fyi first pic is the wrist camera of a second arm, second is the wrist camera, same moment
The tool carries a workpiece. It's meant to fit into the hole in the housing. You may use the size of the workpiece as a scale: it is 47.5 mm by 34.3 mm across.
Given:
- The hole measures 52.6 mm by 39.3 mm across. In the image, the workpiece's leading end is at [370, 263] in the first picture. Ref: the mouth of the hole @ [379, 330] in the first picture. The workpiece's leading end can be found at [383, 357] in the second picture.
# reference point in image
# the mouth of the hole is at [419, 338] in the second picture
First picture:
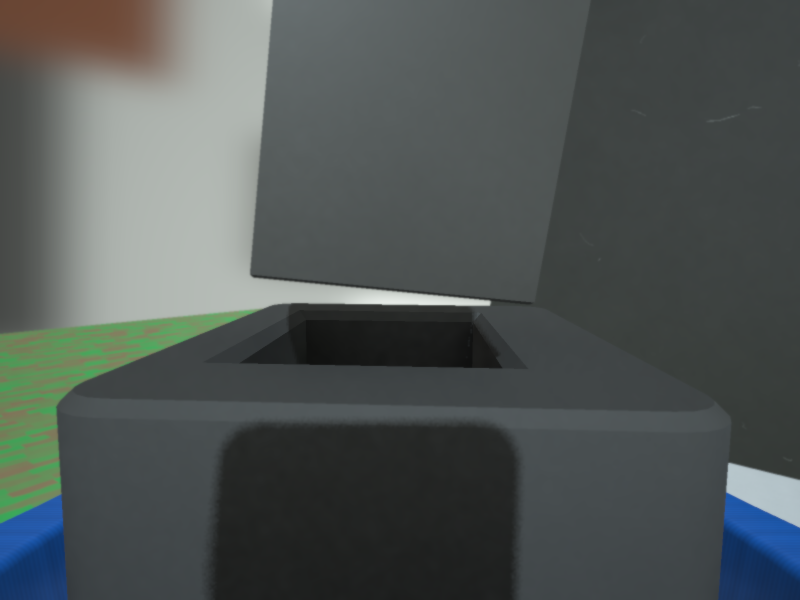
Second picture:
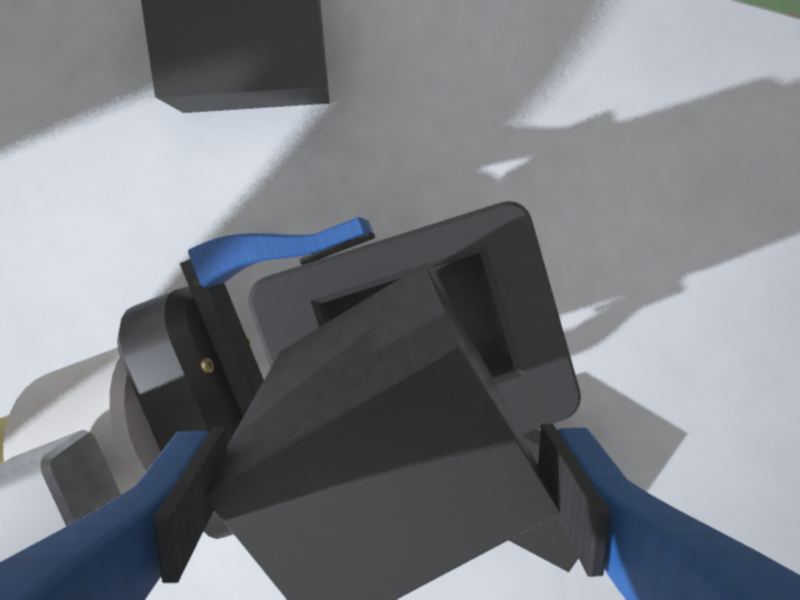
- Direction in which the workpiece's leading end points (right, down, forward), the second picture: [-0.02, -0.24, 0.97]

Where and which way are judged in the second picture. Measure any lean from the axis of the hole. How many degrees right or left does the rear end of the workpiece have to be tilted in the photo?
2° right.

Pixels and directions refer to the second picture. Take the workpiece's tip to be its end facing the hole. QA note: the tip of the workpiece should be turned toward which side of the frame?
Left
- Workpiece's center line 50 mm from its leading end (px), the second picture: [383, 446]
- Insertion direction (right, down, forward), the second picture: [-0.06, -0.10, 0.99]
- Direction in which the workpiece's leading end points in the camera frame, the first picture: [-0.13, 0.97, 0.18]
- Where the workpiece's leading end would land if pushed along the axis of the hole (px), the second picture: [382, 348]
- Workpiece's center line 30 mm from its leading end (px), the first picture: [395, 66]

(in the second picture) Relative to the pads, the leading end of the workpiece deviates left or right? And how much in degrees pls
0 deg

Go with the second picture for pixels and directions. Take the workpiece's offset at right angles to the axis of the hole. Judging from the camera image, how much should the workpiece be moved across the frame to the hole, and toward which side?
11.5 mm toward the right
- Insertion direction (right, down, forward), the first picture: [-0.01, 0.99, 0.10]
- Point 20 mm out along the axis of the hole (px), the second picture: [426, 351]

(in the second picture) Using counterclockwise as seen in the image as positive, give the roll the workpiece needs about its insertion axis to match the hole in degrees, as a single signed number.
-14

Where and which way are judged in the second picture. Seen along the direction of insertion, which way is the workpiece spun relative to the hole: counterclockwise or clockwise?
It's spun counterclockwise.

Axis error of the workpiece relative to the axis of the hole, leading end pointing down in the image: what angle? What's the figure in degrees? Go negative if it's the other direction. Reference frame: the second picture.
-8

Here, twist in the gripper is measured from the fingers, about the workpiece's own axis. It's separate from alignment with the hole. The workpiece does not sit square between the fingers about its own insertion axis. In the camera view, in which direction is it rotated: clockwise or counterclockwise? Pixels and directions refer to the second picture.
Counterclockwise

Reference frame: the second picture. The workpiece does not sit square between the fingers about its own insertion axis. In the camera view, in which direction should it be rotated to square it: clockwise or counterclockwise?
Clockwise
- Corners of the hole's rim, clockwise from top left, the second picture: [318, 304], [481, 252], [516, 371], [357, 423]

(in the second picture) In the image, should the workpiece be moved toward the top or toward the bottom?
Top

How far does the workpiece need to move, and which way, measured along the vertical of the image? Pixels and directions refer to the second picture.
3.0 mm toward the top
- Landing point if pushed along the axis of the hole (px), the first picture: [370, 342]
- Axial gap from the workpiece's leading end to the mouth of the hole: 12.9 mm
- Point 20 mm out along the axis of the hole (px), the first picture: [380, 221]
